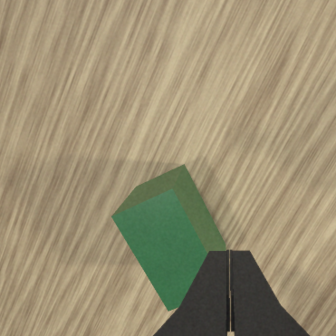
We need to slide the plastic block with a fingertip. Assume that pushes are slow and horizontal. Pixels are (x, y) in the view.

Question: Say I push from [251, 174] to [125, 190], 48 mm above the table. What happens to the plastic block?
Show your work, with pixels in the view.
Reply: In the view, it goes mostly left.
The center of mass is at [176, 232]. Projected to the push's height, it's at [173, 244].
The push's line passes above the center of mass.
Pushing left, above the center of mass, turns it counterclockwise.
Answer: It slides, and turns counterclockwise by about 40° (seen from above).
